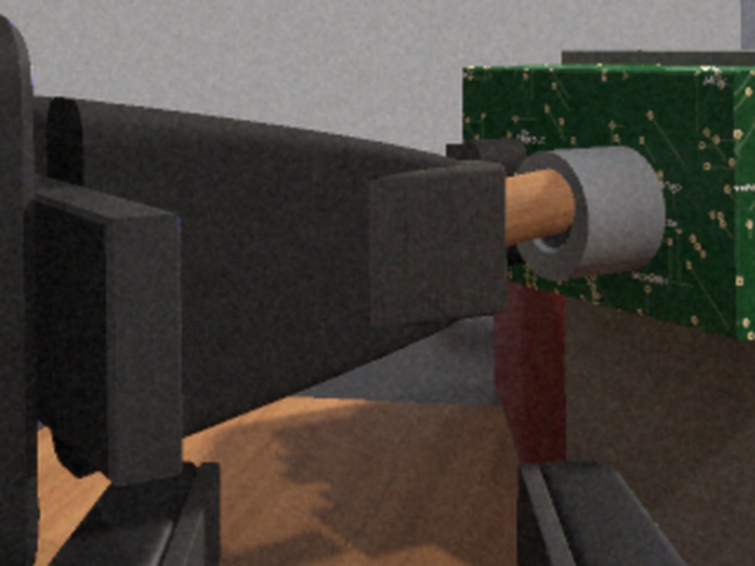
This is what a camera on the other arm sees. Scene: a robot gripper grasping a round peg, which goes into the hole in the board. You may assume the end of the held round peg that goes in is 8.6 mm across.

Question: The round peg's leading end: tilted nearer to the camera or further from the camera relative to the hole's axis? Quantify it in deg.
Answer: Nearer, 2°
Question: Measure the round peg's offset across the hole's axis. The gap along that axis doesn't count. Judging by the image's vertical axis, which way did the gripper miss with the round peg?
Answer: Up
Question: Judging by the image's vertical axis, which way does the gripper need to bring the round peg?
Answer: Down
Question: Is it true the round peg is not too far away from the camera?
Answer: Yes
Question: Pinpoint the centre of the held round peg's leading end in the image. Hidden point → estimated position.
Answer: (558, 200)
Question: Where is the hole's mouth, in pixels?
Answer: (547, 215)
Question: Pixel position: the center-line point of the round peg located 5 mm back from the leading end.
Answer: (527, 207)
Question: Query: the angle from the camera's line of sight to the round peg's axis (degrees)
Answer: 54°
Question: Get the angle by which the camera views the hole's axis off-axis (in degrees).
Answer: 53°
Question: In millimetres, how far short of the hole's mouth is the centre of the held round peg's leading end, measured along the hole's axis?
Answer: 3 mm
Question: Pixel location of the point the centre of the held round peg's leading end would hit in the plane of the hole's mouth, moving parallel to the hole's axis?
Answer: (573, 198)
